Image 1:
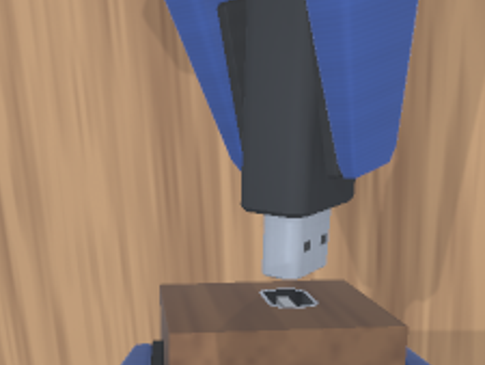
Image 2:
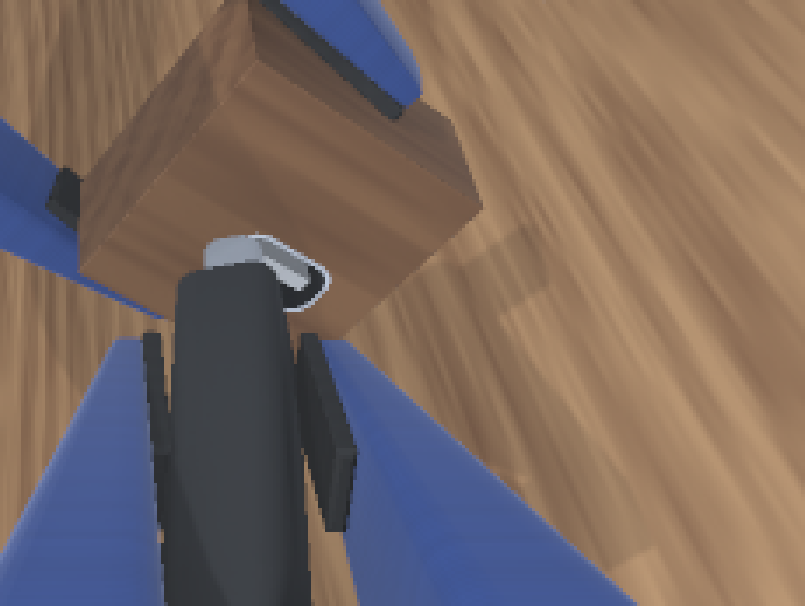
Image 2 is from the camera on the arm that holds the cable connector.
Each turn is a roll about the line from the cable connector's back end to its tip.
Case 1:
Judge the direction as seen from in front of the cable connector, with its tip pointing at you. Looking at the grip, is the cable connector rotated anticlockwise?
no
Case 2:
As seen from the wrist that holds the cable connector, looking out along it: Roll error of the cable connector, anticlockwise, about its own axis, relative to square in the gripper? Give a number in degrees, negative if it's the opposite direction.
15.8
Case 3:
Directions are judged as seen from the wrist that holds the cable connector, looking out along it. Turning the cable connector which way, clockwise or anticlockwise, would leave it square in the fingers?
clockwise
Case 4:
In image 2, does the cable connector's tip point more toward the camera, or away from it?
away
